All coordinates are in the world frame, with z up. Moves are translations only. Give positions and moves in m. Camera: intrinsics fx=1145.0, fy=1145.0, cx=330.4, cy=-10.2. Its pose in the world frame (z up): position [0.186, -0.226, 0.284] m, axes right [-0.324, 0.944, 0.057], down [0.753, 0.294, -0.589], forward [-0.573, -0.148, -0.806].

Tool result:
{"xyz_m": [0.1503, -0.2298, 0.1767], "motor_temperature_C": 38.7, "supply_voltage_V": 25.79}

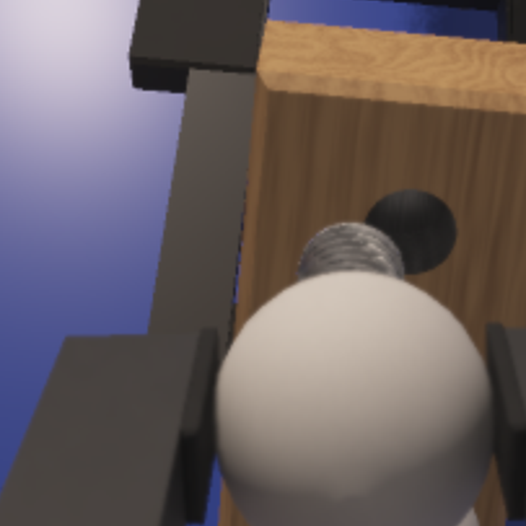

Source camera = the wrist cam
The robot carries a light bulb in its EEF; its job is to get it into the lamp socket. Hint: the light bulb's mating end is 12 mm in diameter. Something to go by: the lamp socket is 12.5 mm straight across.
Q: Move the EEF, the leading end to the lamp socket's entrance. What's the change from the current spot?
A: [-0.0153, 0.0047, -0.0189]
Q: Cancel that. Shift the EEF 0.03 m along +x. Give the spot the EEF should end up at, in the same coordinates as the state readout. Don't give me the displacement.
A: [0.1803, -0.2298, 0.1767]
